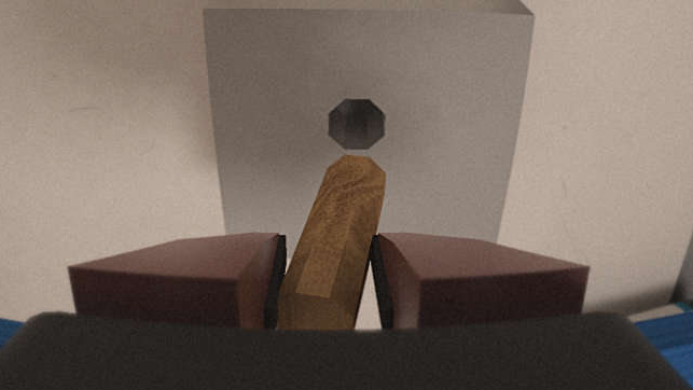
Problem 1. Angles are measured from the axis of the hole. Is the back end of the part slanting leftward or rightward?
It slants leftward.

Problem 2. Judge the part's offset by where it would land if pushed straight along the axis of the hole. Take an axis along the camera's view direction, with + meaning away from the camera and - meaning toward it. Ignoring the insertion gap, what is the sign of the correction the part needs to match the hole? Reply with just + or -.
-

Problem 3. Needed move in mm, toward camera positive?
1.9 mm

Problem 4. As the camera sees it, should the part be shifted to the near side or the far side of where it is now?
the near side
